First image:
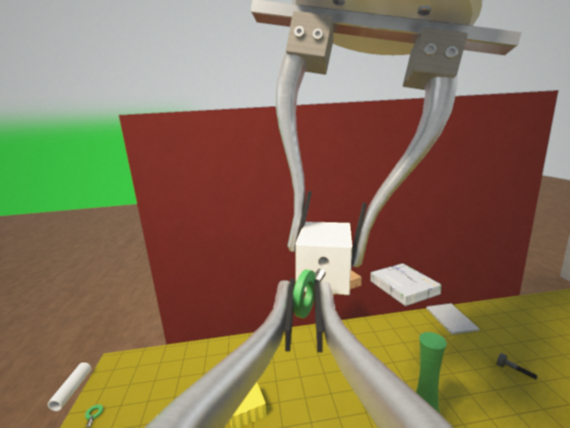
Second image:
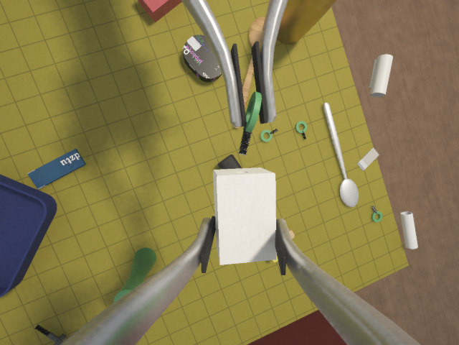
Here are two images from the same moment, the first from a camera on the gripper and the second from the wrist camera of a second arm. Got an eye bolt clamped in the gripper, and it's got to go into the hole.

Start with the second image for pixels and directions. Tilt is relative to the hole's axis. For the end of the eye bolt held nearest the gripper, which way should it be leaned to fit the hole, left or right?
left

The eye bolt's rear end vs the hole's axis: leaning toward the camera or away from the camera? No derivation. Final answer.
Away

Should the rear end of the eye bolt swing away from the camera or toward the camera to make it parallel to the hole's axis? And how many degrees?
Toward, 4°

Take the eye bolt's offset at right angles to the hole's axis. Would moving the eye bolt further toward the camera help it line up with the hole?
Yes

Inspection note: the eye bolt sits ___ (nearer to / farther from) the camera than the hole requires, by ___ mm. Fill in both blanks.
Farther from, 2 mm
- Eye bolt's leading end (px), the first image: [321, 272]
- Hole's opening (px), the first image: [323, 261]
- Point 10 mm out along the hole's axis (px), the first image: [322, 272]
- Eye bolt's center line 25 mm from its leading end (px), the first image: [295, 304]
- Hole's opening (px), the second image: [242, 172]
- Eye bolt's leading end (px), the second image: [242, 154]
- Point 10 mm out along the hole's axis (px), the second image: [241, 147]
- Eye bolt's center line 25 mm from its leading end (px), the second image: [256, 93]
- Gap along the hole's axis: 7 mm
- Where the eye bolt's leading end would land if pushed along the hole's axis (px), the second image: [242, 171]
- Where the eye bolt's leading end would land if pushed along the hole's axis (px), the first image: [322, 265]

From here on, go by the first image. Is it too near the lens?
No

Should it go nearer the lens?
Yes
